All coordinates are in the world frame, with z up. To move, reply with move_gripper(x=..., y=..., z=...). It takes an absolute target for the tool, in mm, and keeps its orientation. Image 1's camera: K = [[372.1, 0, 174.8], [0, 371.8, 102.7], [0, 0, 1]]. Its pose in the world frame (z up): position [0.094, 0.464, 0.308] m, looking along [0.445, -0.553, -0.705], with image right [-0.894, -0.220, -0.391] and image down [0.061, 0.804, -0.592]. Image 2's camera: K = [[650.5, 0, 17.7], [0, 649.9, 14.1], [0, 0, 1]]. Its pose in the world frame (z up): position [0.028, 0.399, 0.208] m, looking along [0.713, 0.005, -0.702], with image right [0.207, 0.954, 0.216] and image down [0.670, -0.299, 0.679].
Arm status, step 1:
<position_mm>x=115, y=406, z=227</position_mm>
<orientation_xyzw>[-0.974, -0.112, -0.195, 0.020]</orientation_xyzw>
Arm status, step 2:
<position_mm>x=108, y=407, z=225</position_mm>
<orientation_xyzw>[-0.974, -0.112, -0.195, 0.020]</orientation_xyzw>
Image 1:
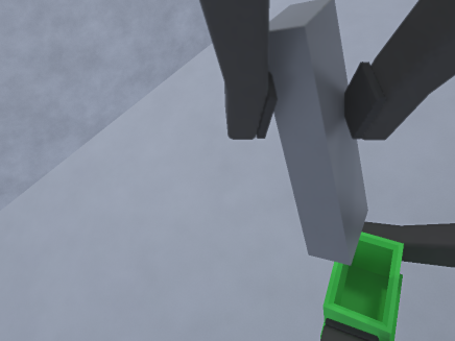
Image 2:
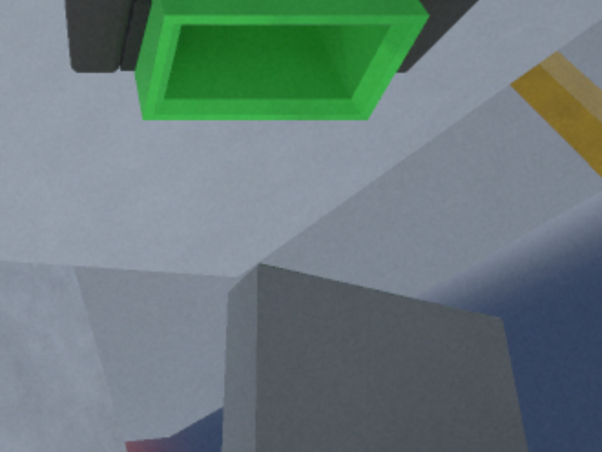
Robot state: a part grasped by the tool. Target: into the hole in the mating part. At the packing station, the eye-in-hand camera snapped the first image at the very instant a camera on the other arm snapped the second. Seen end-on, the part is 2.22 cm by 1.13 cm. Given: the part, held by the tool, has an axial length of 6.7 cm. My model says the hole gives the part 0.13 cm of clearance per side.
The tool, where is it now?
x=108, y=407, z=225

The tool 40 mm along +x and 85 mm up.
move_gripper(x=148, y=407, z=310)
